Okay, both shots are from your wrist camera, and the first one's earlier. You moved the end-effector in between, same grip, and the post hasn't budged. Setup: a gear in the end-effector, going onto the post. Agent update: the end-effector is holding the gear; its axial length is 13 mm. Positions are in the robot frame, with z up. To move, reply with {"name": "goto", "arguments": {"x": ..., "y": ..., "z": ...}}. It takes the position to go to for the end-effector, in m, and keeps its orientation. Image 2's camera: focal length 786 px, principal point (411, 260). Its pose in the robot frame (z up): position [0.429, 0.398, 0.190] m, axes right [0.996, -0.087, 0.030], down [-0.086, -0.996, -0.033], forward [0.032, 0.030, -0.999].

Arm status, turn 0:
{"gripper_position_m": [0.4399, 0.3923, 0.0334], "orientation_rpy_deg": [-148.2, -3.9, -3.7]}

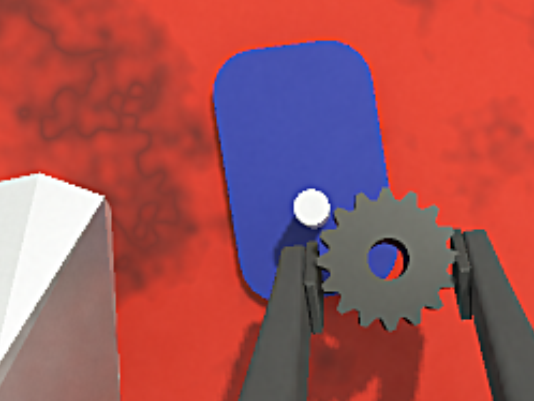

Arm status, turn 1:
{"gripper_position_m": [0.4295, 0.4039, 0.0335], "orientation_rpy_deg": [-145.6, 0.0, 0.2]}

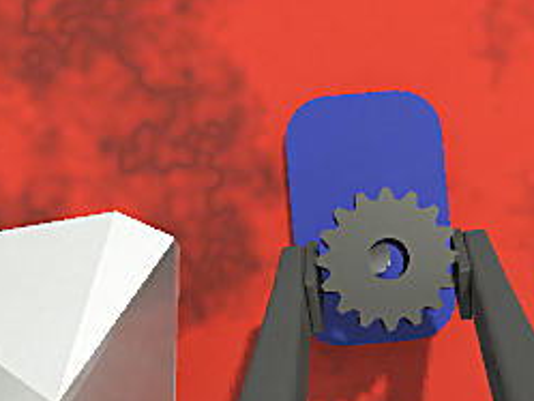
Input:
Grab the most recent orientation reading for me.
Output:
[-145.6, 0.0, 0.2]

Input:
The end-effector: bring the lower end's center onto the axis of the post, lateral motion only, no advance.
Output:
{"name": "goto", "arguments": {"x": 0.4273, "y": 0.4059, "z": 0.0335}}
